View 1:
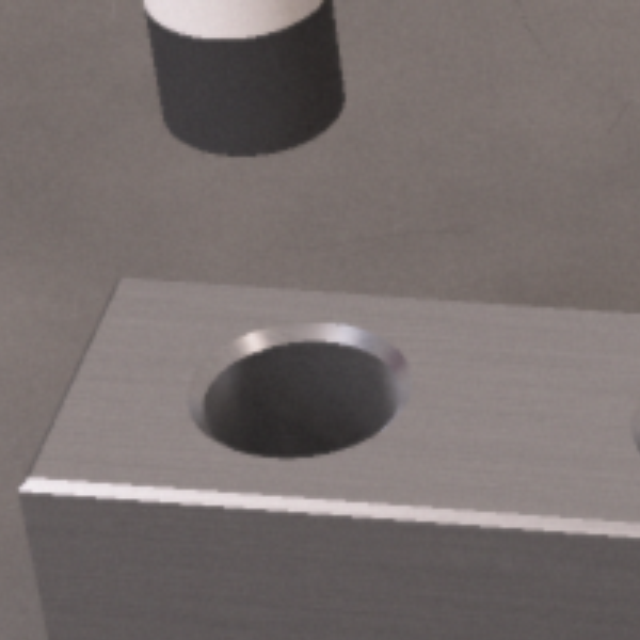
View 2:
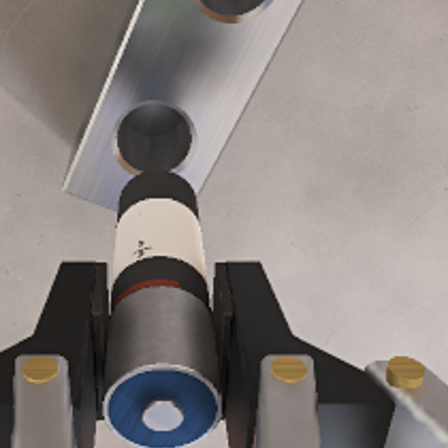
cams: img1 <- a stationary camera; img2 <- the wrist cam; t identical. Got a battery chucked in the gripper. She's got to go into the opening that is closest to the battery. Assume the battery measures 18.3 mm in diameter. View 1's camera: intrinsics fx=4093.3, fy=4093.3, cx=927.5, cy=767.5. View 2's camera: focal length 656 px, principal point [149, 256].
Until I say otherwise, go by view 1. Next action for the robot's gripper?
It's lined up and straight, so slide it straight in.
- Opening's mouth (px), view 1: [300, 389]
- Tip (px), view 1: [254, 108]
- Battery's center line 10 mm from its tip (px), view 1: [241, 22]
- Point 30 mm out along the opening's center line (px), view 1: [267, 153]
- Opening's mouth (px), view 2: [154, 141]
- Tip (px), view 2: [157, 204]
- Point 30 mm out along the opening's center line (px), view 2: [155, 190]
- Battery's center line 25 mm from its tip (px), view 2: [159, 263]
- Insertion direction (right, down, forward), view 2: [0.00, -0.54, 0.84]
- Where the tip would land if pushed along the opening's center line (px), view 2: [156, 144]
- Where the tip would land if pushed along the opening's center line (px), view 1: [294, 393]
